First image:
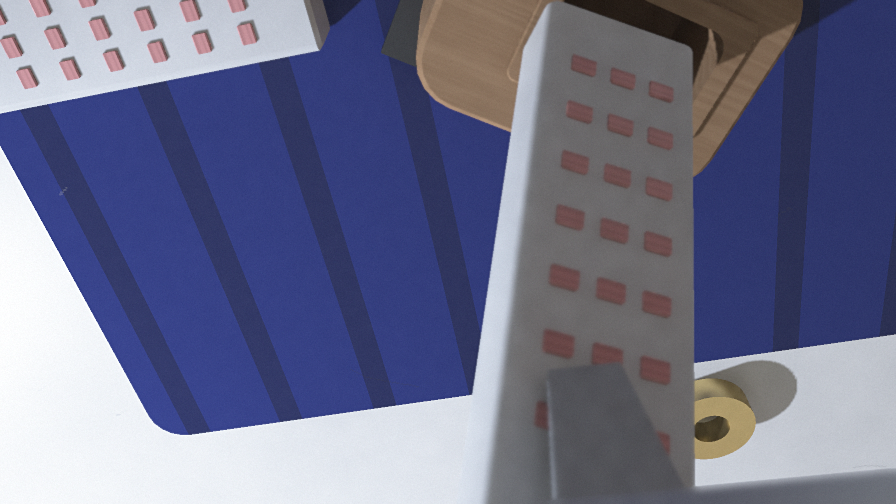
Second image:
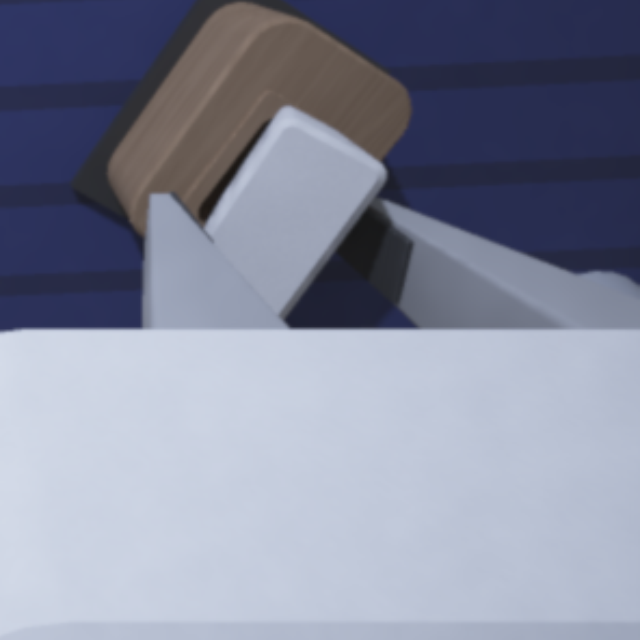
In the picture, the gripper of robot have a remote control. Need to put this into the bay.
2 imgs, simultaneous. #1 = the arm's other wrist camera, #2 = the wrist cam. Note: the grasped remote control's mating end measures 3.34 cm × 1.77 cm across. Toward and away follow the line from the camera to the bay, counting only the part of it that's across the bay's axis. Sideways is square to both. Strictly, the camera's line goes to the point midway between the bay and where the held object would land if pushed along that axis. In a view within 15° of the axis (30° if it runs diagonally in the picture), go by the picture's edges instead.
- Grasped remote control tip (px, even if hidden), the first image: [606, 48]
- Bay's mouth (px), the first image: [631, 52]
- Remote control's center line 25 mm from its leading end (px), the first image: [599, 137]
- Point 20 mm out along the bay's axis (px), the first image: [651, 85]
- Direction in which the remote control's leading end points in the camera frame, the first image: [0.15, -0.85, 0.51]
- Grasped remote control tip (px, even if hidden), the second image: [279, 168]
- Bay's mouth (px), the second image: [260, 183]
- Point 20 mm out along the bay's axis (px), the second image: [289, 209]
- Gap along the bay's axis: 3.8 mm
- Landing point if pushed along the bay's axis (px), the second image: [274, 164]
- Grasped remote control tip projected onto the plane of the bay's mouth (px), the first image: [603, 43]
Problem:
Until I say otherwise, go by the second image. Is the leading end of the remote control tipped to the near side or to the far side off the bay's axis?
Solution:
Far side
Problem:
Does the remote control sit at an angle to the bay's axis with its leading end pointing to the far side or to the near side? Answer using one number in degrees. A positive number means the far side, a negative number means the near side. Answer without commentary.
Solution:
27
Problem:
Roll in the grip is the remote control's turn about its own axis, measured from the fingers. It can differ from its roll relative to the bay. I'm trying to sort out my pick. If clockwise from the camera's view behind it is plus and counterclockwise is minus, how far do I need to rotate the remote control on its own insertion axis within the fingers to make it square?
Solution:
-29°
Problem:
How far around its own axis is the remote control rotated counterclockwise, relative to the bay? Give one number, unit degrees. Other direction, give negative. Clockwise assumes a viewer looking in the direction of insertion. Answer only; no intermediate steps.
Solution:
4
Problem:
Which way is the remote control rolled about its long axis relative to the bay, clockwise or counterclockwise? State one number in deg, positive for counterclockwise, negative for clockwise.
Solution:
4
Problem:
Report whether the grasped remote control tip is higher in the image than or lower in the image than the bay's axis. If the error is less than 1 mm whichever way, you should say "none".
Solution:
Higher
